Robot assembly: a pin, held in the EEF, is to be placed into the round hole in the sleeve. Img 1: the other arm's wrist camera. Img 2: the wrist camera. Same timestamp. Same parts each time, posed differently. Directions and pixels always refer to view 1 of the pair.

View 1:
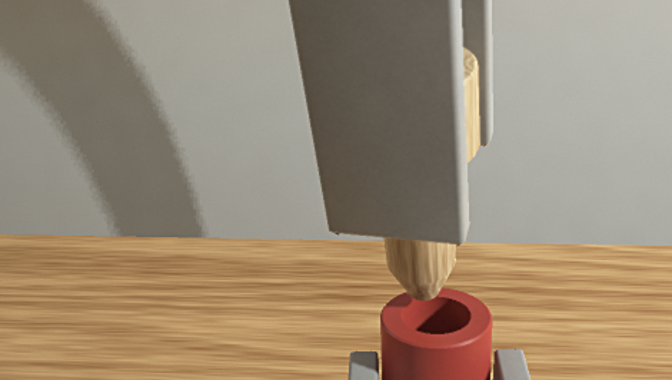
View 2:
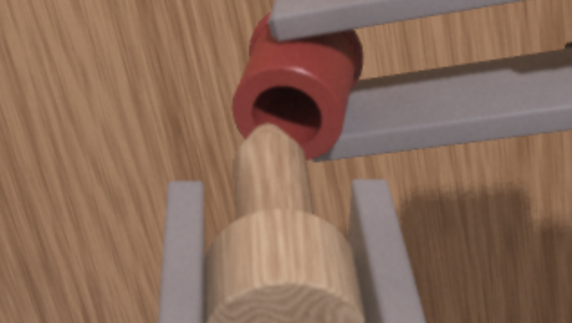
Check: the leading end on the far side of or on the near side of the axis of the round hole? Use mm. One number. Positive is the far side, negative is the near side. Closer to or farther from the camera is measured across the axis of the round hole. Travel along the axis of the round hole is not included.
3.8

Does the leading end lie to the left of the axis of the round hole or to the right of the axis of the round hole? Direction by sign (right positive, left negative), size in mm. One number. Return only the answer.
-2.5

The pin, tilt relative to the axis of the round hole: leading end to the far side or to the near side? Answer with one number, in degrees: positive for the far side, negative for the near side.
14

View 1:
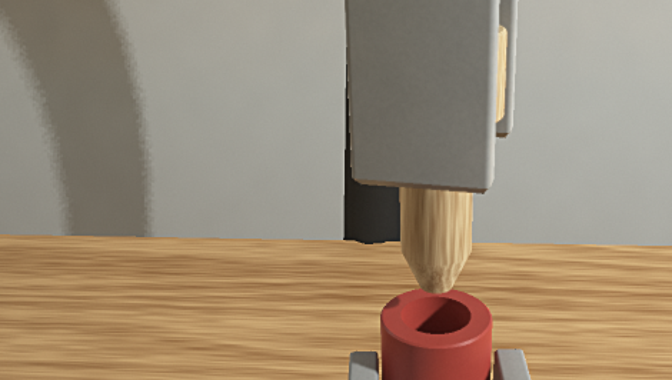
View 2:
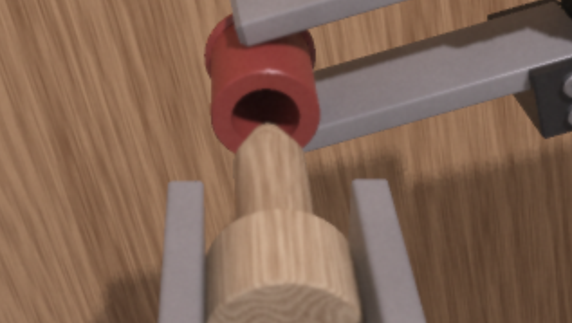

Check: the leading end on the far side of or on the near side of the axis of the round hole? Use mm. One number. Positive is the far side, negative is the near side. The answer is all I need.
0.0

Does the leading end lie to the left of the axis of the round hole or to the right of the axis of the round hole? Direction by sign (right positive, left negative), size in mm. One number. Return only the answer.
0.0

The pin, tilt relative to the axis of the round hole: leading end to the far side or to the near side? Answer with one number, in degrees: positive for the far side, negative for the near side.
0

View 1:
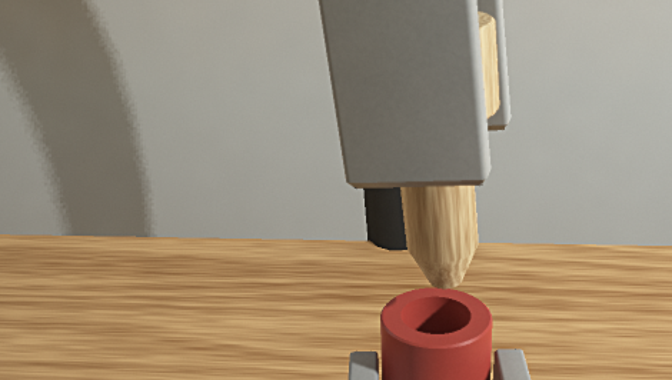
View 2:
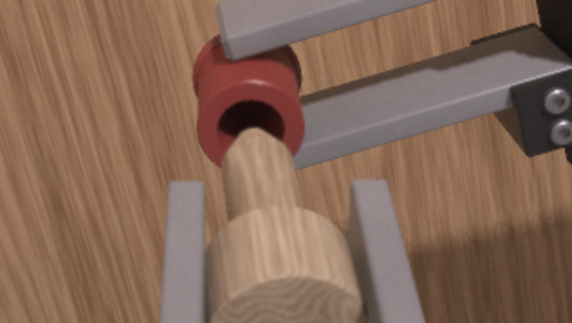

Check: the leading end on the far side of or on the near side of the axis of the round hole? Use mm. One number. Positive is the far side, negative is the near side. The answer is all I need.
-0.5

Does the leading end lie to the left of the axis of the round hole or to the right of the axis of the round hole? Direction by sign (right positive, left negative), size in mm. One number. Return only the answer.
2.0

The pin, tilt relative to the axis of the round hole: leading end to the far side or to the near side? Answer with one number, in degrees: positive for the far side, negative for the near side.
3

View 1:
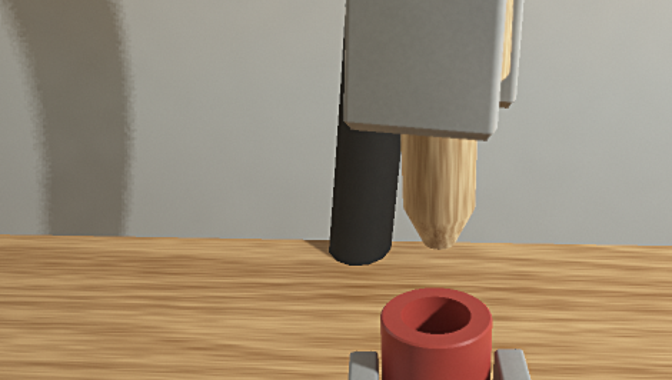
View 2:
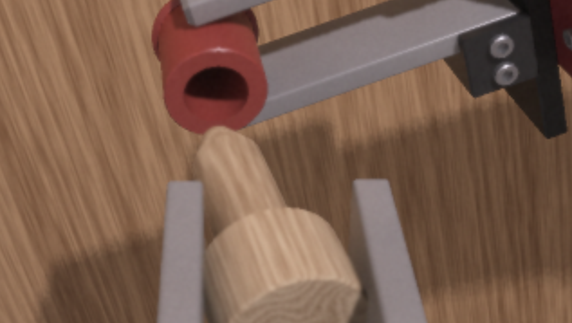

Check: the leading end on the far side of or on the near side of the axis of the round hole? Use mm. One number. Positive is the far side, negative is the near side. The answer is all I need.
1.5

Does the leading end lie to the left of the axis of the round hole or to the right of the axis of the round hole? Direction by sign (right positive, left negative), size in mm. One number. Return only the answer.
0.6

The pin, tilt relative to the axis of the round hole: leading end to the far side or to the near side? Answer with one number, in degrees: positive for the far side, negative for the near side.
8
